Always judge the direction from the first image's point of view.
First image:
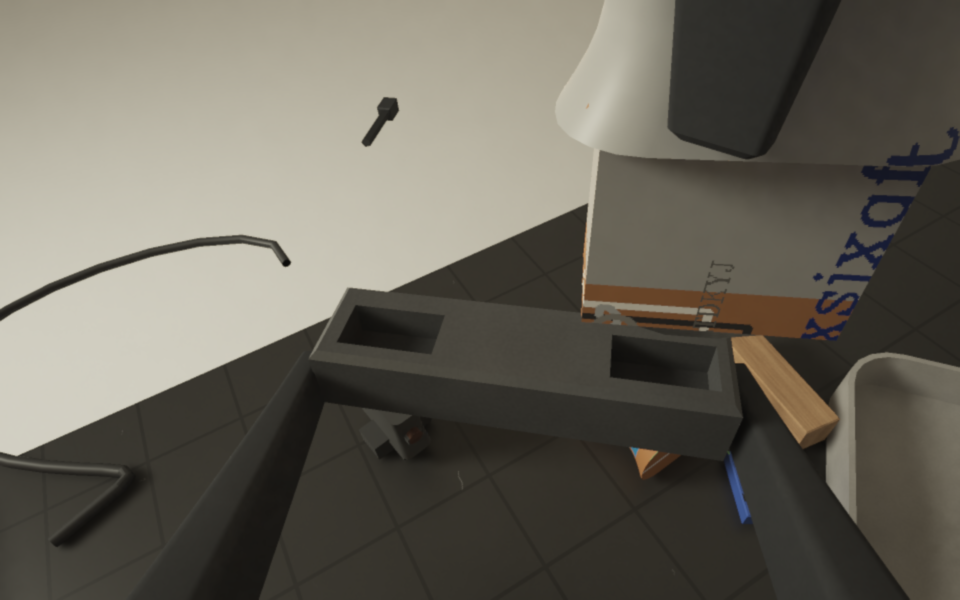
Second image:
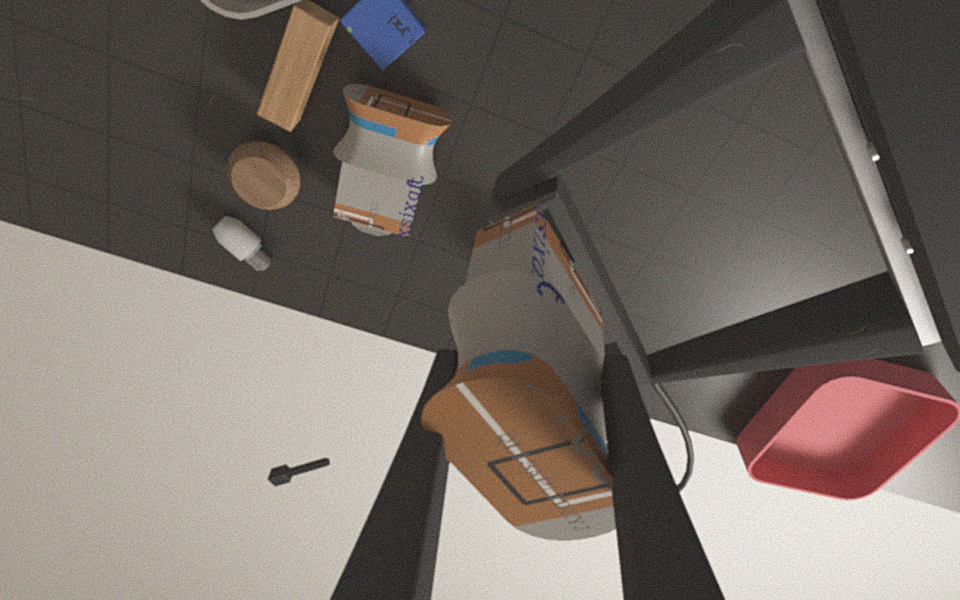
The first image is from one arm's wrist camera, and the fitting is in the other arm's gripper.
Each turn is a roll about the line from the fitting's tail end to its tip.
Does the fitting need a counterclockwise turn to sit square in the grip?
no

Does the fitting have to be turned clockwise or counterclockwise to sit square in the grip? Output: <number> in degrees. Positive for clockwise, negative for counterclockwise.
29.4
